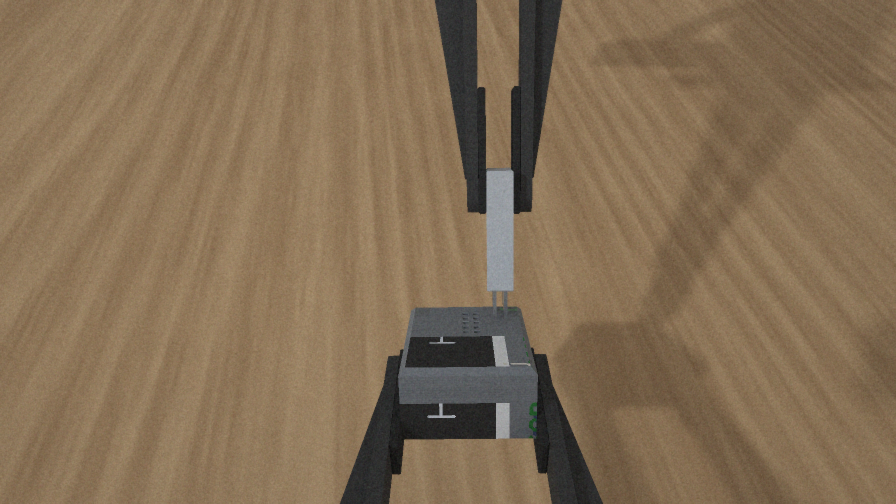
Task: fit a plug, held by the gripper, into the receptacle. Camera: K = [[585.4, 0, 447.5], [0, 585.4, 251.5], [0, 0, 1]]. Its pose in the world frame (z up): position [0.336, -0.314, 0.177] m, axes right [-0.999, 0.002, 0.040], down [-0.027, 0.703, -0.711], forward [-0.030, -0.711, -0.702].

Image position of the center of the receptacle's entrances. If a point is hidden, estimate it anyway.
(471, 322)

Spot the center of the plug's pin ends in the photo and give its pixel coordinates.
(499, 309)

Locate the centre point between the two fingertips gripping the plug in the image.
(499, 211)

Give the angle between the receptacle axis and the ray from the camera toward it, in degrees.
66°

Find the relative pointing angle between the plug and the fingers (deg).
0°

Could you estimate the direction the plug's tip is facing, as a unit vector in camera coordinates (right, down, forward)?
[0.02, 0.98, 0.19]

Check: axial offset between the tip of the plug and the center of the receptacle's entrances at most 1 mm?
yes

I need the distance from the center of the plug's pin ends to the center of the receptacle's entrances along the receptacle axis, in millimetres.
0.8 mm

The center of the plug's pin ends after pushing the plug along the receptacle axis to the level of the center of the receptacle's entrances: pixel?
(499, 312)

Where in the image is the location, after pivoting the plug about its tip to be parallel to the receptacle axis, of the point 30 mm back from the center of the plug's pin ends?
(500, 189)

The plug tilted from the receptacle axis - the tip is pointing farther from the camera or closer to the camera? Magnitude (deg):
closer, 6°

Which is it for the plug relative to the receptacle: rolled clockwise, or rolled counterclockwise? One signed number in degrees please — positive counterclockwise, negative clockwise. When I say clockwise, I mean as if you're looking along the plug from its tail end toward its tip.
-2

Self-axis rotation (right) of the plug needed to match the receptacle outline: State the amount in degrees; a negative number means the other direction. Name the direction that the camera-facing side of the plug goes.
+2

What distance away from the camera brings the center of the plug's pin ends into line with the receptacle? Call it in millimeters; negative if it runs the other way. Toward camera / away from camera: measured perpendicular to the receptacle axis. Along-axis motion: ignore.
-5.9

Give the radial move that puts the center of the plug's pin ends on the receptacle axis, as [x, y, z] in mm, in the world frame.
[7.3, 4.9, 2.1]

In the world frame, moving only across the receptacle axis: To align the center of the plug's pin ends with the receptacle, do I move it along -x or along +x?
+x

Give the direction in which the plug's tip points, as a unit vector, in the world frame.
[-0.05, 0.55, -0.83]

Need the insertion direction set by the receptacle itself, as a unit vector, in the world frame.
[-0.06, 0.46, -0.89]

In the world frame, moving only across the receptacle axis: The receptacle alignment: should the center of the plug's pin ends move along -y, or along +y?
+y
